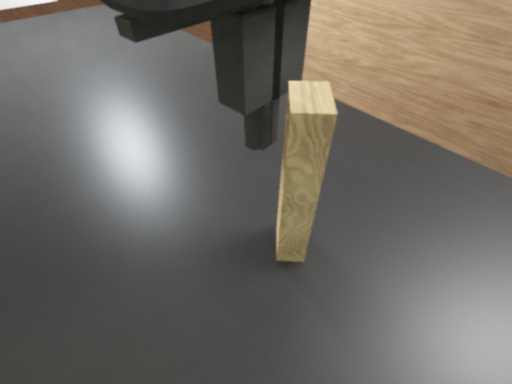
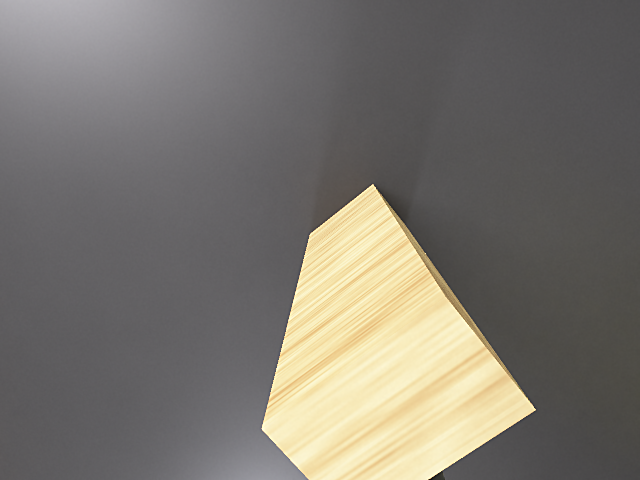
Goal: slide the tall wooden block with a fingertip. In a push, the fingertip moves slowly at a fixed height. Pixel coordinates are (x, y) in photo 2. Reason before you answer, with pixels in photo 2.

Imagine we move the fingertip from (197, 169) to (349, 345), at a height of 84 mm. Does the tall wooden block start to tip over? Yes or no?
Center of mass: (367, 278)
The push is 84 mm up, and the edge of the base is 12 mm past the center of mass.
Tipping takes table friction over about 0.1, and most tables have more.
Answer: Yes
